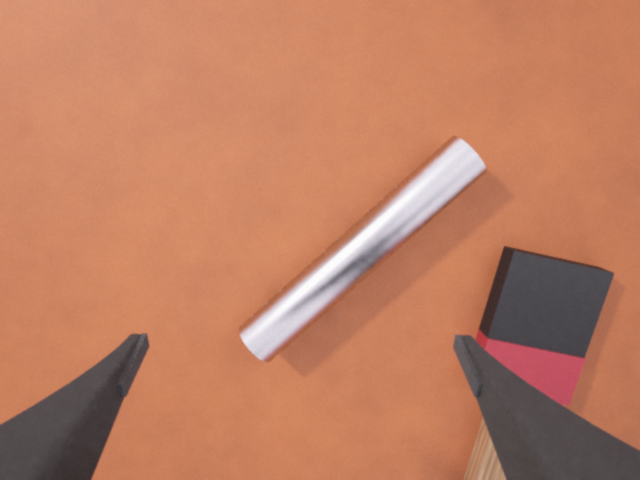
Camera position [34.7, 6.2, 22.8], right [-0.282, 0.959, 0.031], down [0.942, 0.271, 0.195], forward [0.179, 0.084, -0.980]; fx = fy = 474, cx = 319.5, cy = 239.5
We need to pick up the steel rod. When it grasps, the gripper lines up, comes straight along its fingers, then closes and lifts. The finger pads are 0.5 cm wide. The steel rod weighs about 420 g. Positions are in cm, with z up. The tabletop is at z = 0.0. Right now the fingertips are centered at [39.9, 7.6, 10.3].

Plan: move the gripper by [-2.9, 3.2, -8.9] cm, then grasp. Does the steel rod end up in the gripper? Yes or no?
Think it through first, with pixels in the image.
Open fingertips: [295, 221] and [480, 223]
Their height above the table: 1.3 cm
Way in: clear.
The fingers overlap it by 1.0 cm from their tips.
They meet a corner or a slope.
That's too steep for friction to hold.
Answer: No
